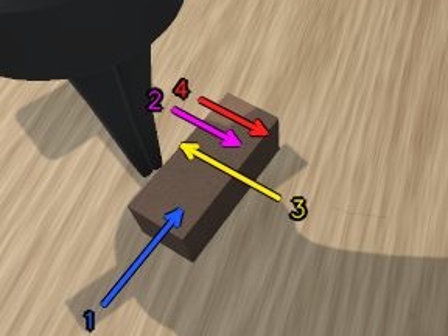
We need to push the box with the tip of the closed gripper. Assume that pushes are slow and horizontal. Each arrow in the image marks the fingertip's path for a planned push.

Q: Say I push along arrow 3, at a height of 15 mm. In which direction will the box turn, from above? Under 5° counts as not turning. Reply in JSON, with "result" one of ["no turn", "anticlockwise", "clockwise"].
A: {"result": "anticlockwise"}
